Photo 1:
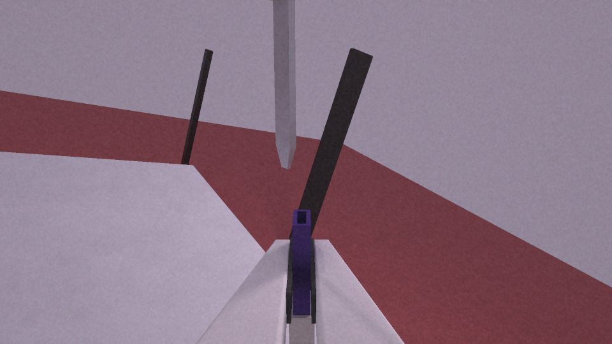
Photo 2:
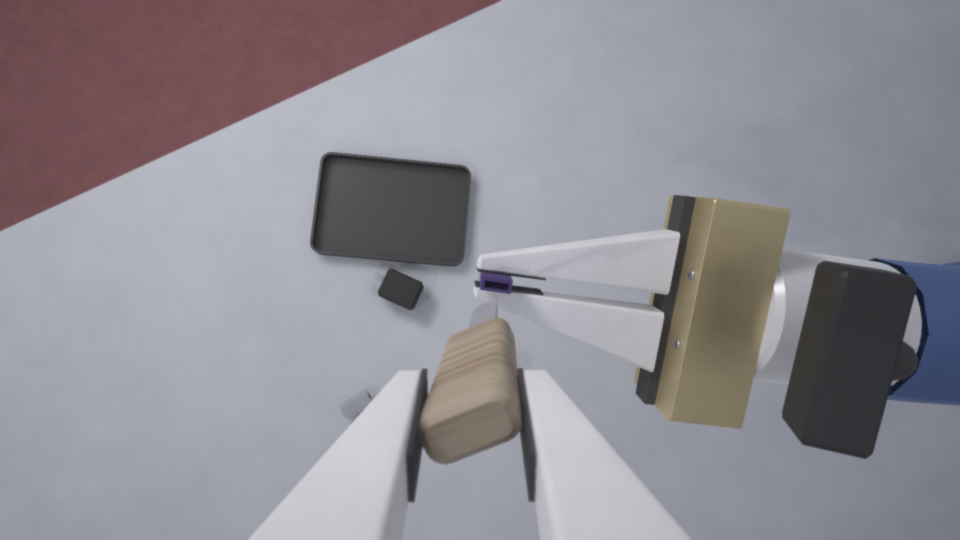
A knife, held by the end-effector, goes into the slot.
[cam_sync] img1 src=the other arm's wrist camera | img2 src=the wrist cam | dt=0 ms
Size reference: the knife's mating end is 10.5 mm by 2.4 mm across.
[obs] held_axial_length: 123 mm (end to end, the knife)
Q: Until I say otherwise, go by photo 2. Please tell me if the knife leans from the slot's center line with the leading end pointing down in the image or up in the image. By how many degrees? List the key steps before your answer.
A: Leading end at (486, 304)
50 mm back along its center line: (481, 335)
If it were straight, that would be at (488, 336)
The difference has a component of 0.7 px up in the image
At about 2.83 px/mm, that's 0.7 / 2.83 = 0.2 mm
Its rear end leans asin(0.2 / 50) = 0° that way
Answer: 0 deg
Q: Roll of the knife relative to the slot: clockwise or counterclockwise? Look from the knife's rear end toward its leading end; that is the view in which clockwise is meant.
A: Counterclockwise
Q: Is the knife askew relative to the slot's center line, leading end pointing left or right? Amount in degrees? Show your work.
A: Leading end at (486, 304)
50 mm back along its center line: (481, 335)
If it were straight, that would be at (488, 336)
The difference has a component of 7.0 px left
At about 2.92 px/mm, that's 7.0 / 2.92 = 2.4 mm
Its rear end leans asin(2.4 / 50) = 3° that way, so its leading end points right
Answer: Right, 3 deg
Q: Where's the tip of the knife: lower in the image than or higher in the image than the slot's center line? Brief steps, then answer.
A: Leading end at (486, 304), slot at (496, 285)
Gap along the axis ≈ 16.9 mm
Pushed straight in, it lands at (485, 296)
Its miss has a component of 10.5 px down in the image
Scale that way ≈ 2.12 px/mm
Offset = 10.5 / 2.12 = 5.0 mm
Answer: Lower
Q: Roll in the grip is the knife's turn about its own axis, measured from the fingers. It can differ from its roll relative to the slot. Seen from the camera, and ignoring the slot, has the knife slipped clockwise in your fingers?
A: No
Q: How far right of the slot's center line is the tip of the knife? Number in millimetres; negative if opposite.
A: -5.1
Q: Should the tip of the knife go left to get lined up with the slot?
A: No
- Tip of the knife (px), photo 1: (285, 167)
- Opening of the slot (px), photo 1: (301, 217)
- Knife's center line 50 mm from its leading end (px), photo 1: (283, 16)
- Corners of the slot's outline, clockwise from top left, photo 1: (297, 211), (306, 211), (306, 223), (296, 223)
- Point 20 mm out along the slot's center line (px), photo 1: (301, 162)
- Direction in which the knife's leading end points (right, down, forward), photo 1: [0.00, 0.98, 0.21]
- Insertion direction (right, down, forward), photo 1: [0.00, 0.97, 0.26]
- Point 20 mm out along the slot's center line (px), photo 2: (498, 294)
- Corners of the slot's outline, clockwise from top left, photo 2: (484, 280), (509, 283), (508, 290), (483, 287)
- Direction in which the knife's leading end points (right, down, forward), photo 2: [0.04, -0.14, 0.99]
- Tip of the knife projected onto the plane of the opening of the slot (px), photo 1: (286, 212)
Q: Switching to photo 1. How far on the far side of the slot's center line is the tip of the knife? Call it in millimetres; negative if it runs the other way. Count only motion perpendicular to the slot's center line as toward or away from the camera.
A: 4.6
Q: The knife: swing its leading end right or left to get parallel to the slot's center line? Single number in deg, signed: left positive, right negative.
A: 0
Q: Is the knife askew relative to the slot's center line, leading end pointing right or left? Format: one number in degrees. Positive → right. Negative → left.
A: 0
